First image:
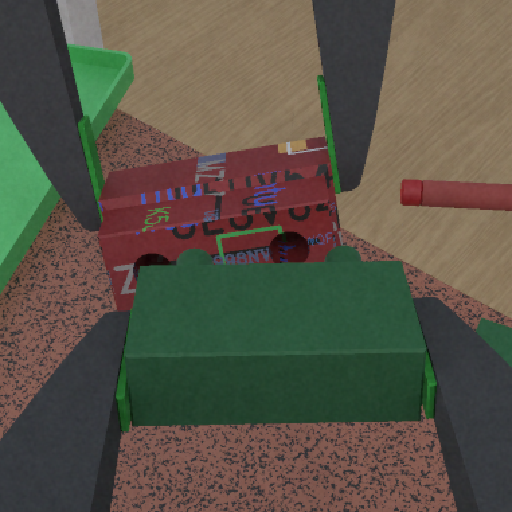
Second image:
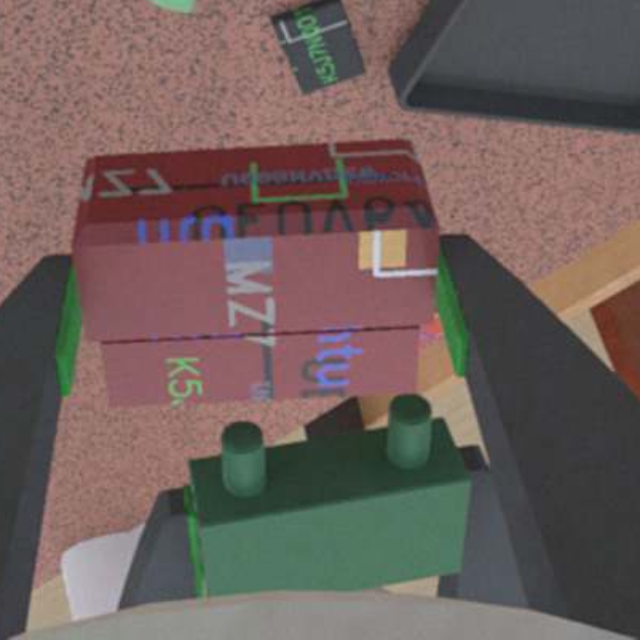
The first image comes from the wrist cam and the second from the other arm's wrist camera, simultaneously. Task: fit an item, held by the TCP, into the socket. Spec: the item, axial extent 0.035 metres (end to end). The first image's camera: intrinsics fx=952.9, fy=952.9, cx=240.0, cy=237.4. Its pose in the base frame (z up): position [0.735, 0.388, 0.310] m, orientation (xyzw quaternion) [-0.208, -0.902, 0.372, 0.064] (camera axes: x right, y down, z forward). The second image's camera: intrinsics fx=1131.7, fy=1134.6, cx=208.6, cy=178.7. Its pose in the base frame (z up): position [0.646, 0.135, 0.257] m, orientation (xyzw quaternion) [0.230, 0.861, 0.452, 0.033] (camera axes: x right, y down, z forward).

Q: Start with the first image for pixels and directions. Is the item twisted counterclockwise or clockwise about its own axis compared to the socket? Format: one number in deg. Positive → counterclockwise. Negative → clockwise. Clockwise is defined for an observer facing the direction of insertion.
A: -9
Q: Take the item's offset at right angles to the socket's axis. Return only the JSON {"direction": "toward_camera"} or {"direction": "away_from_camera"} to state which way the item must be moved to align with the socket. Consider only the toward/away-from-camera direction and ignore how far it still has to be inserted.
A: {"direction": "away_from_camera"}
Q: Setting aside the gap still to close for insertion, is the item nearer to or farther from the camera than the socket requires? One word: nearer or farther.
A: nearer
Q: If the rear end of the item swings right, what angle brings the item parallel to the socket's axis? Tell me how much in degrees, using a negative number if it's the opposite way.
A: -1
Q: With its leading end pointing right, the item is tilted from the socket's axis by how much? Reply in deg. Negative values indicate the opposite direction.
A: -1
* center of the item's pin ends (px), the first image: (268, 261)
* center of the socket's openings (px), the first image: (220, 260)
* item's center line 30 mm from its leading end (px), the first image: (274, 366)
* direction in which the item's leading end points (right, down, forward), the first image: [0.00, -0.49, 0.87]
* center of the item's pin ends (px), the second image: (326, 420)
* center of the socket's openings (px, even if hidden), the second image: (260, 360)
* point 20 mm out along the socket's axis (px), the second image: (265, 457)
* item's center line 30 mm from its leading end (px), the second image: (326, 542)
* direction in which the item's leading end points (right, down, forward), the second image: [-0.06, -0.79, -0.61]
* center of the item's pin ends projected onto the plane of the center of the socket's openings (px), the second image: (326, 372)
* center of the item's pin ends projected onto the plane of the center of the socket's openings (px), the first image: (268, 237)
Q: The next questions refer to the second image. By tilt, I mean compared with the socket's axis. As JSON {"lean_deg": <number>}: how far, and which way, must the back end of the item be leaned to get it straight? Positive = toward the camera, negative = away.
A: {"lean_deg": 4}
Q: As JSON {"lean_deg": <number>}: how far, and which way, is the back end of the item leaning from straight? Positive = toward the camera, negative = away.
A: {"lean_deg": -4}
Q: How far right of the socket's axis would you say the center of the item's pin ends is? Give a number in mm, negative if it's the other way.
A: 9
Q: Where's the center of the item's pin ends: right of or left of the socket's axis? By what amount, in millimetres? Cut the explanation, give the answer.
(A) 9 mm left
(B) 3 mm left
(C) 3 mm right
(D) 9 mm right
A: D
